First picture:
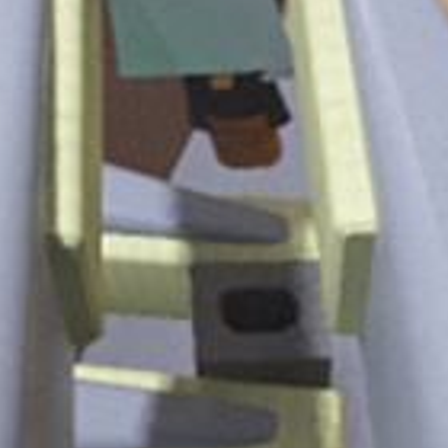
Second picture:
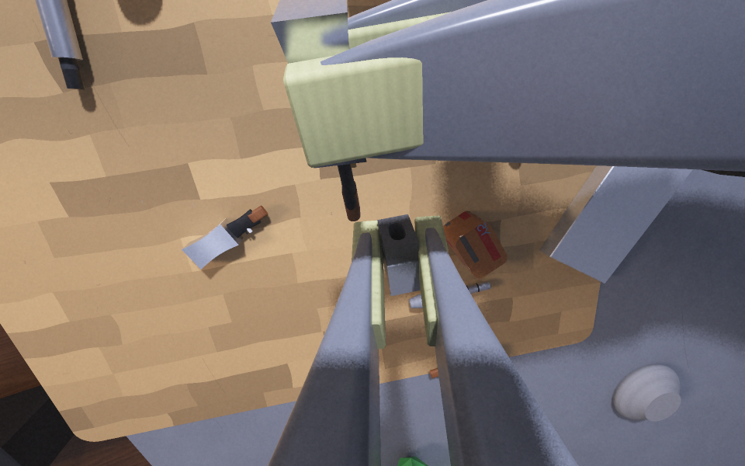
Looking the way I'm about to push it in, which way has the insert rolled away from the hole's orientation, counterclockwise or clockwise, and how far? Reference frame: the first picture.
Clockwise, 5.6°.
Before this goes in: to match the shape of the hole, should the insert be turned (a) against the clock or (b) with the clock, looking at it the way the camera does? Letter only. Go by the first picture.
a
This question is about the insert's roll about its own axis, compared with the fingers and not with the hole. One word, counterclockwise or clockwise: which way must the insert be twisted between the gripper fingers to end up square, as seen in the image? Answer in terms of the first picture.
counterclockwise
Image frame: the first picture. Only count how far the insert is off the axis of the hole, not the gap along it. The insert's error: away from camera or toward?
Away from the camera.
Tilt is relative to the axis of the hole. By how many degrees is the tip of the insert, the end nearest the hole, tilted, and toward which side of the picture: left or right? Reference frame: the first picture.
7.7° to the right
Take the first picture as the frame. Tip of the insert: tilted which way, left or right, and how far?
7.7° to the right
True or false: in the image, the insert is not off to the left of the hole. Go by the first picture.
False
